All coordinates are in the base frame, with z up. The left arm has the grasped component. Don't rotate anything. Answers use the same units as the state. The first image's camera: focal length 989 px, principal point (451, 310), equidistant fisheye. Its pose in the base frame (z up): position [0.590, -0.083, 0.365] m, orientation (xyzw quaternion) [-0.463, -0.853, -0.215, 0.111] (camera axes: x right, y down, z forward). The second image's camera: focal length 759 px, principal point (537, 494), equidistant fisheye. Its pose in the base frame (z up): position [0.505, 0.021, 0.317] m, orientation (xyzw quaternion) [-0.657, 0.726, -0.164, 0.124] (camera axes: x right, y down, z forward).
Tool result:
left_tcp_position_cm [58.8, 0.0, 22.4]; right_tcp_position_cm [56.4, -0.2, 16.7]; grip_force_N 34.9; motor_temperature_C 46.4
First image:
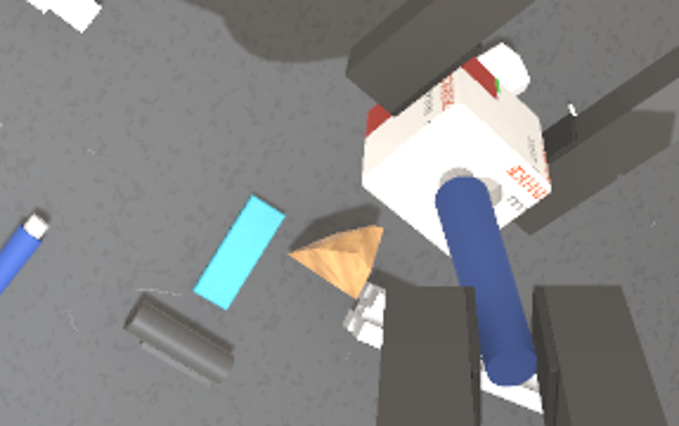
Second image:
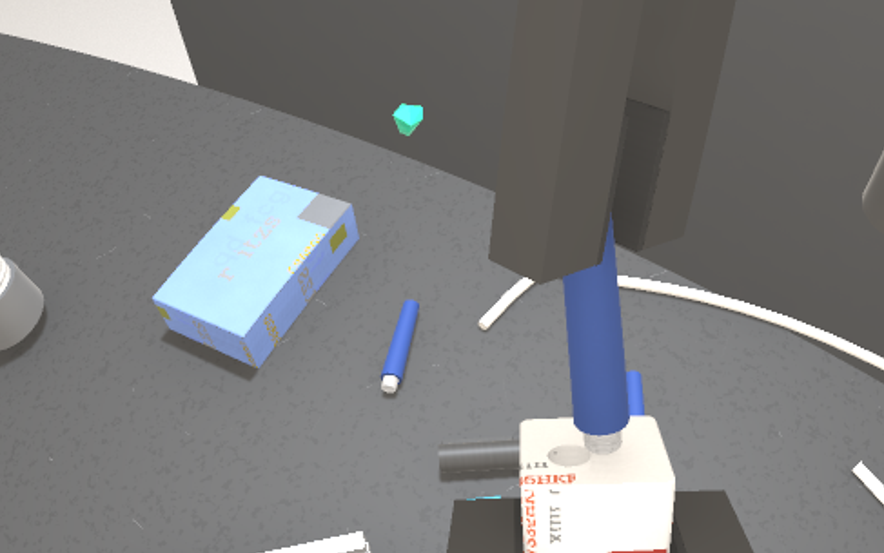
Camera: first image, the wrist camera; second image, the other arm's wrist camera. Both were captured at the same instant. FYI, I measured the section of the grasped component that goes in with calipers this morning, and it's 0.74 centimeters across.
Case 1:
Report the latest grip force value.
34.9 N
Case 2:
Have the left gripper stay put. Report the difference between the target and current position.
[0.0, 0.0, 0.0]
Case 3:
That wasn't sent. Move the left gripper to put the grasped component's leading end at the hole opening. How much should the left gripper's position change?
[-0.1, 0.7, -0.1]
